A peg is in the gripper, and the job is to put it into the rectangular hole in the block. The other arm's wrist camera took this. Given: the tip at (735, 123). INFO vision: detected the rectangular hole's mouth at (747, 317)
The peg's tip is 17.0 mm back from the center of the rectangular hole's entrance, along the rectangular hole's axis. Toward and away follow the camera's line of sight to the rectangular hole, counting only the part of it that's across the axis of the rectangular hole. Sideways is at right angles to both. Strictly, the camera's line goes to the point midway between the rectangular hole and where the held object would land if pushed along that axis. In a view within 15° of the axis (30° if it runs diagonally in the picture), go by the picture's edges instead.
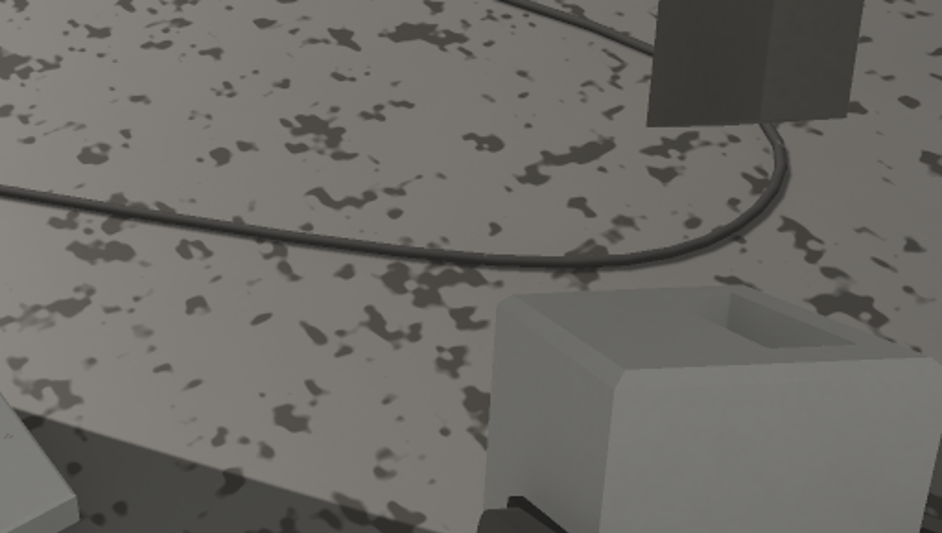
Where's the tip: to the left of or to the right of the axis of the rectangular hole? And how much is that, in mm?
3.2 mm left

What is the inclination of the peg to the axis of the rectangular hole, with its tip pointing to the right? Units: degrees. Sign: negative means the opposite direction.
1

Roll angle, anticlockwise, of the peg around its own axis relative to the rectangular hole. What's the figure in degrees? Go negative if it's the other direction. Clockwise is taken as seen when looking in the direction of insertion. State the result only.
1

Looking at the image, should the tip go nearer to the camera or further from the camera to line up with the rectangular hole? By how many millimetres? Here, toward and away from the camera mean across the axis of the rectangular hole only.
2.7 mm nearer

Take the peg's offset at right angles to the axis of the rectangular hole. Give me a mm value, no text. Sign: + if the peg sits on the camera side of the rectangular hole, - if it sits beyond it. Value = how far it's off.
-2.7

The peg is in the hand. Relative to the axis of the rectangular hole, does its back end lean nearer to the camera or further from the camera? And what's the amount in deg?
5° further
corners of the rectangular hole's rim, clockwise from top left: (656, 295), (730, 292), (859, 344), (768, 348)
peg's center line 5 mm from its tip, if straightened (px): (744, 64)
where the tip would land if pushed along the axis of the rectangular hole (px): (710, 308)
